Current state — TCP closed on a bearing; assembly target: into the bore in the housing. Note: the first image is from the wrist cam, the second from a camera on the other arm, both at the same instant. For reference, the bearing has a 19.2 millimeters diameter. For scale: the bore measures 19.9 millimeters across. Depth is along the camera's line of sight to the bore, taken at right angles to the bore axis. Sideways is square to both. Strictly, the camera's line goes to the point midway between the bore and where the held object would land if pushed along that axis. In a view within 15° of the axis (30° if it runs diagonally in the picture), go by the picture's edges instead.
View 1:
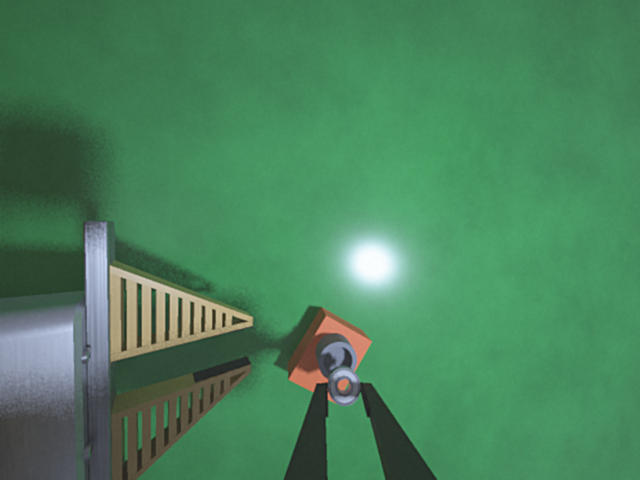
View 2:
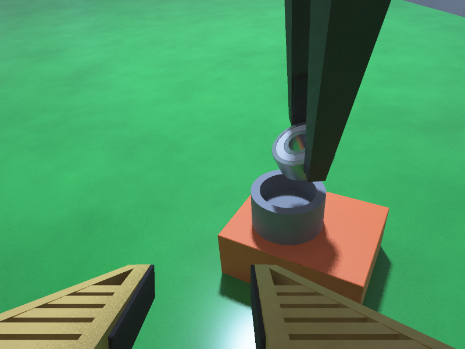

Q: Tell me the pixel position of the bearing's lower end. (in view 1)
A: x=342, y=383
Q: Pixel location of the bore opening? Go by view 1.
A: x=338, y=361
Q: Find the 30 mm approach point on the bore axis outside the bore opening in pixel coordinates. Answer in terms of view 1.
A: x=352, y=393
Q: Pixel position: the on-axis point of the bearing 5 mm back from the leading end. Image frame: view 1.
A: x=343, y=385
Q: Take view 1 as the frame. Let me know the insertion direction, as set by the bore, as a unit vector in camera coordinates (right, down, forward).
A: [-0.17, -0.02, 0.99]
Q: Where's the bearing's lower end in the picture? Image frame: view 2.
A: x=306, y=157
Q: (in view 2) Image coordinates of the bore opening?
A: x=287, y=189
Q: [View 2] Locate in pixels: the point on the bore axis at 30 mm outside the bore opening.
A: x=290, y=111
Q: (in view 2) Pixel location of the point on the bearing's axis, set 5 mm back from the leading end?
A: x=301, y=147
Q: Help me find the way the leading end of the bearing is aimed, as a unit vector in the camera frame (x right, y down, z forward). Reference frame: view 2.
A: [0.44, 0.63, 0.65]
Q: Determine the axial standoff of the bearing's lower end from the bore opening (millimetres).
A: 12.9
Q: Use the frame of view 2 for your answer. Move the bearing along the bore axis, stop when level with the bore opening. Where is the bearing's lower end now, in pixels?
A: x=304, y=188
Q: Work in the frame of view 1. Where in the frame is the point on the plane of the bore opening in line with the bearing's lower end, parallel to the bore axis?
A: x=337, y=370
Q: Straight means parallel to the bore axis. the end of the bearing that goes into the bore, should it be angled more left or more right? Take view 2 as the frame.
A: left
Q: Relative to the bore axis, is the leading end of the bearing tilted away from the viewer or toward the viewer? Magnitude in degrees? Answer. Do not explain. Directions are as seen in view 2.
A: 15° away
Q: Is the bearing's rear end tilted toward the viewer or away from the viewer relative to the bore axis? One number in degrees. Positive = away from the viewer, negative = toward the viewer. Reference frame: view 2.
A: -15
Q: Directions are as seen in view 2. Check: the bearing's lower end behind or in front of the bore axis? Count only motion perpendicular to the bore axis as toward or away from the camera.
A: behind
